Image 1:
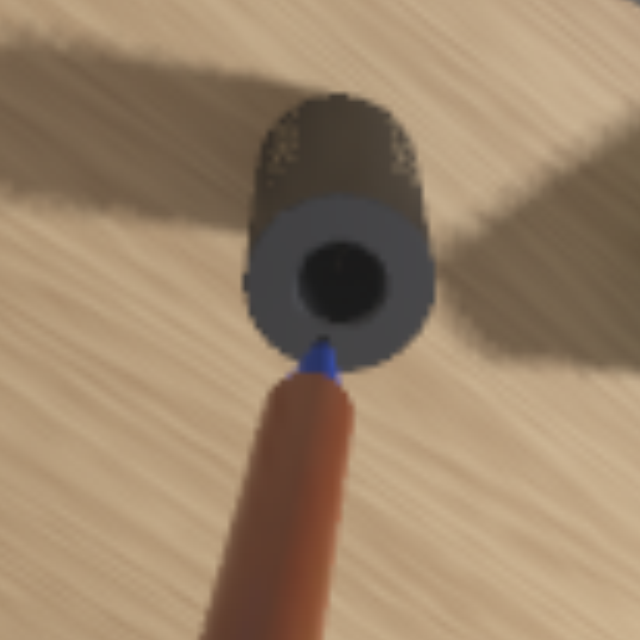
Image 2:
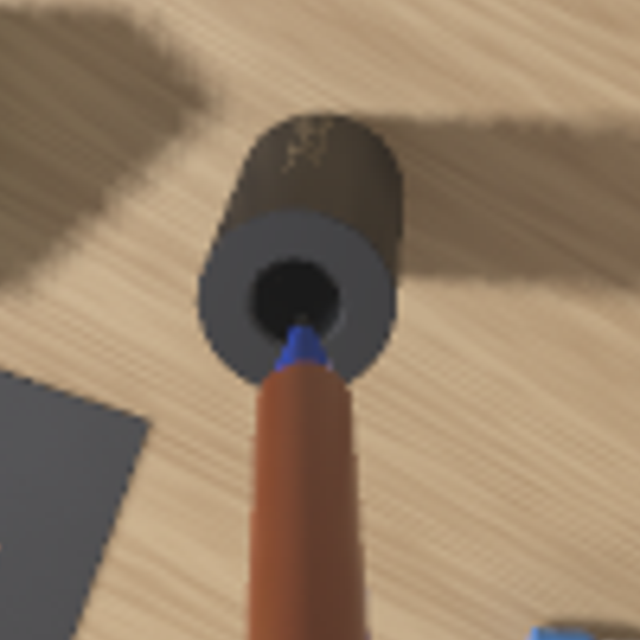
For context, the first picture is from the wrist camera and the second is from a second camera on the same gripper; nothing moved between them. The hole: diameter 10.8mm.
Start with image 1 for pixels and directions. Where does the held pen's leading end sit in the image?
[324, 338]
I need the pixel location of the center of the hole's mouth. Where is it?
[339, 285]
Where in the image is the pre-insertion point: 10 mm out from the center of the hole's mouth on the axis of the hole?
[340, 316]
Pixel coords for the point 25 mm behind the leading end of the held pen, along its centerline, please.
[306, 421]
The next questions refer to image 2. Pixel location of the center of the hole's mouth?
[296, 305]
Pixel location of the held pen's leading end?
[303, 317]
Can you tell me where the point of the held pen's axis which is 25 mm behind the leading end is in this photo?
[304, 413]
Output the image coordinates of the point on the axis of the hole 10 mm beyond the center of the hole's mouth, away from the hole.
[290, 335]
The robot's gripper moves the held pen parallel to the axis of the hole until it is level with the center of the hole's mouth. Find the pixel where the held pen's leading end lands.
[309, 284]
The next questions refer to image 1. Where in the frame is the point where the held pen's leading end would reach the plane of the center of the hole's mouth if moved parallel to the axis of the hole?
[324, 303]
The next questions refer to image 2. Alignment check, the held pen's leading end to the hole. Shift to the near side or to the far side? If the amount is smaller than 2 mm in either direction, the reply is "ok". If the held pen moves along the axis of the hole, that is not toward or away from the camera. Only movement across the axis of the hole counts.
far side
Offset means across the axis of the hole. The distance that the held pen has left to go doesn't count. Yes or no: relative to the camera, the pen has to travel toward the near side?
No
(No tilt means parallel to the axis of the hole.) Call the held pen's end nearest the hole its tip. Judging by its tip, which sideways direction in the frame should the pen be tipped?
Right
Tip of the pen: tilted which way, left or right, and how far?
5° to the left
